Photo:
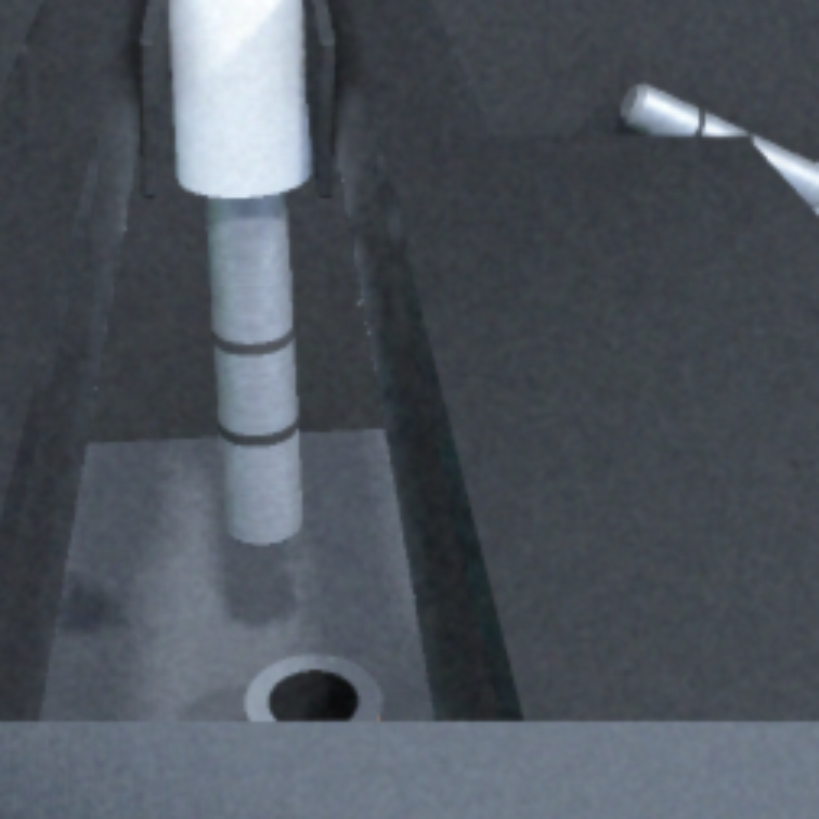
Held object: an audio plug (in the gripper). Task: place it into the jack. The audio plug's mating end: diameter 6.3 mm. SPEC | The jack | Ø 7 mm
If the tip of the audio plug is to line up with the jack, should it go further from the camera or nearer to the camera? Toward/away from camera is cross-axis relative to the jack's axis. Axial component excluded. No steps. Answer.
Nearer
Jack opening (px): (313, 700)
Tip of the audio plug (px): (264, 531)
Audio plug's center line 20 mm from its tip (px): (251, 295)
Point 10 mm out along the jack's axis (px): (307, 578)
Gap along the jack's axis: 9.2 mm
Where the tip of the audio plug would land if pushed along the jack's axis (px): (269, 637)
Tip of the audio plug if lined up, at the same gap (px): (307, 588)
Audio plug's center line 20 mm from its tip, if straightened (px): (251, 295)
